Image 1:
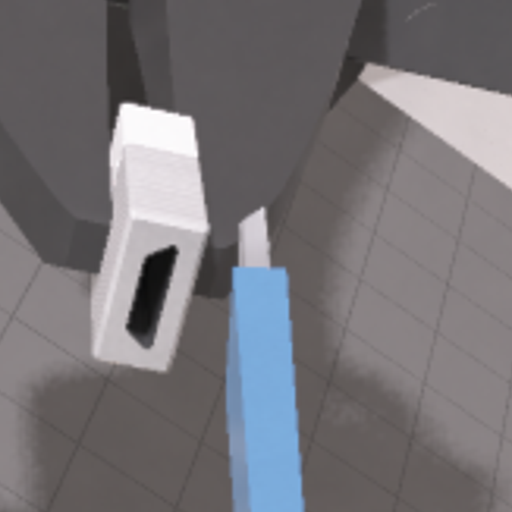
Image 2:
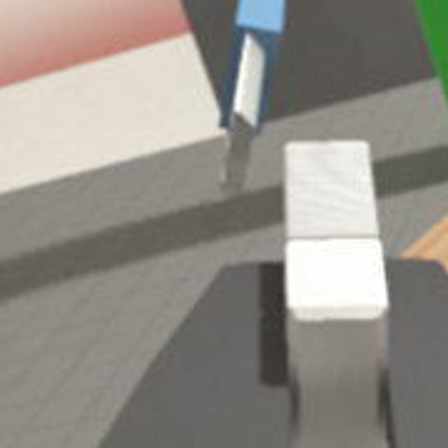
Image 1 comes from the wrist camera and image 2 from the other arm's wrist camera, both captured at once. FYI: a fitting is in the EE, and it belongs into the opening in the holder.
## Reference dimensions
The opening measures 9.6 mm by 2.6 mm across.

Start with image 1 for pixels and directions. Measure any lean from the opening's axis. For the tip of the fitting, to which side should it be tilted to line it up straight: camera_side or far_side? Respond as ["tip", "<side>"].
["tip", "camera_side"]
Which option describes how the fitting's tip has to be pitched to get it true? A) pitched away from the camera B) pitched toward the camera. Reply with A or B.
B
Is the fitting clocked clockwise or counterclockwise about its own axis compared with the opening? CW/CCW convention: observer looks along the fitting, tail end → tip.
counterclockwise
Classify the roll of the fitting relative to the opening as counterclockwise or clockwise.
counterclockwise
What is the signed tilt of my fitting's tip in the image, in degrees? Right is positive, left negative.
3°
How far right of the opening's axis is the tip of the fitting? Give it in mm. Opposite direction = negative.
8.4
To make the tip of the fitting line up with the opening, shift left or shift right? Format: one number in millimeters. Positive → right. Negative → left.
-8.4
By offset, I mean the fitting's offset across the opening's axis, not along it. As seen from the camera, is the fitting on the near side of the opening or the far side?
near
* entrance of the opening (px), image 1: (150, 296)
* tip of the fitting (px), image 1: (249, 257)
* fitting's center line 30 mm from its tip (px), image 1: (262, 437)
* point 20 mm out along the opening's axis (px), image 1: (160, 420)
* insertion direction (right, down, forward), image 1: [-0.04, -0.57, 0.82]
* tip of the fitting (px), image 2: (237, 158)
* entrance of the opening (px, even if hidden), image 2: (326, 215)
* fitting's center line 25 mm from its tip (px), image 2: (256, 24)
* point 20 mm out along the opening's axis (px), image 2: (318, 104)
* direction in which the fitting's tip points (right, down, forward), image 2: [-0.06, 0.56, -0.82]
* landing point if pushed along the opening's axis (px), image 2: (237, 160)
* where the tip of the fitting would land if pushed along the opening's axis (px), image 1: (249, 256)
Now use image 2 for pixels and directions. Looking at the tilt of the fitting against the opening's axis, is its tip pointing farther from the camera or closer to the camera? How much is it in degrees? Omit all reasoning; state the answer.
farther, 1 degree
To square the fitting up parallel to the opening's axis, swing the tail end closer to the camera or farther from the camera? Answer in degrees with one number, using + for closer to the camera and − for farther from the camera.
-1
